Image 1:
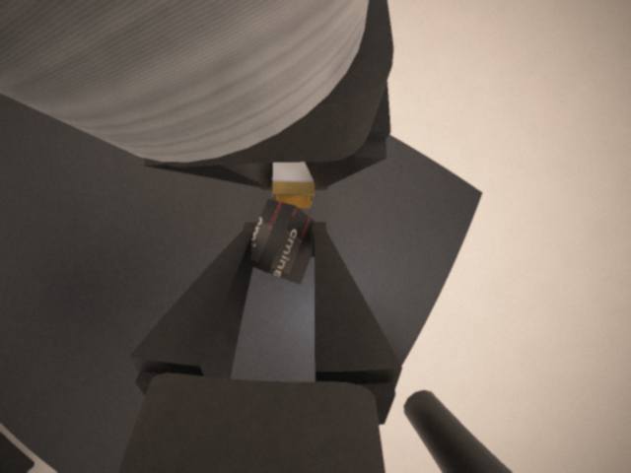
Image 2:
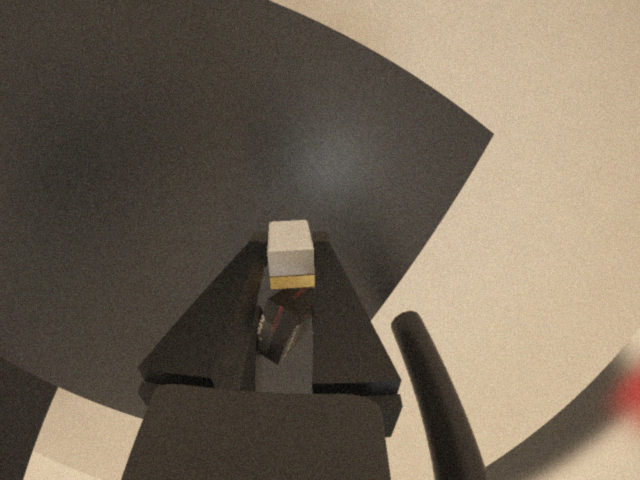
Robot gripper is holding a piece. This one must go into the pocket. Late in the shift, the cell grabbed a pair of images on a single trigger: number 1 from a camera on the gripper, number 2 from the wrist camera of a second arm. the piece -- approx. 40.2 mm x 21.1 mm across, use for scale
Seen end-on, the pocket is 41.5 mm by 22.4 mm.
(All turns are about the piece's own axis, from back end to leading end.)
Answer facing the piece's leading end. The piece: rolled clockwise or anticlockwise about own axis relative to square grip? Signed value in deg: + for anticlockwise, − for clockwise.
-26
